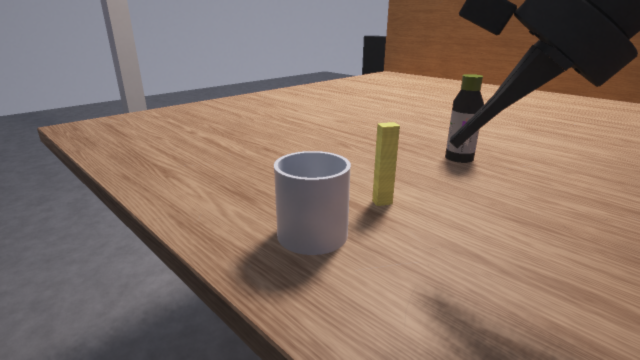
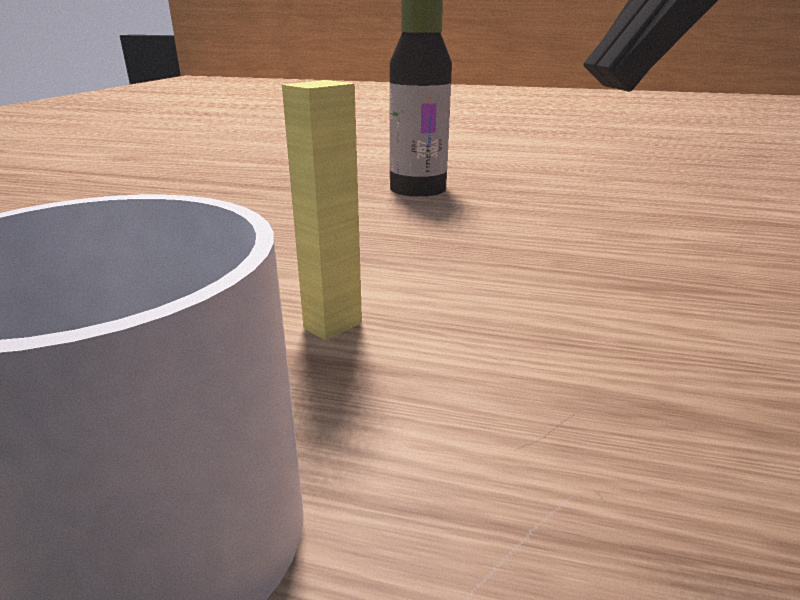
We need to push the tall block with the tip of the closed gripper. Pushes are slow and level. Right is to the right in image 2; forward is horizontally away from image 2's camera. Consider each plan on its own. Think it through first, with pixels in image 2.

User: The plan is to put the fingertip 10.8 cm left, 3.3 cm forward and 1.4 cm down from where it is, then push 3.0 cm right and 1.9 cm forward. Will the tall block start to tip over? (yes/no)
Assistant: Center of mass: (326, 217)
Path: (233, 112) to (330, 104)
The push is 9.0 cm up, and the edge of the base is 1.1 cm past the center of mass.
Tipping takes table friction over about 0.1, and most tables have more.
Answer: yes

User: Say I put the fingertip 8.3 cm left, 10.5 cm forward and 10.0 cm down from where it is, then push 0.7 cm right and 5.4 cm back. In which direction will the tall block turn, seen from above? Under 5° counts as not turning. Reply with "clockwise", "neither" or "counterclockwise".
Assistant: Center of mass: (326, 217)
Path: (341, 264) to (344, 316)
Looking along the push, its line passes 0.5 cm left of the center of mass.
Pushing on the left turns it clockwise.
Answer: clockwise
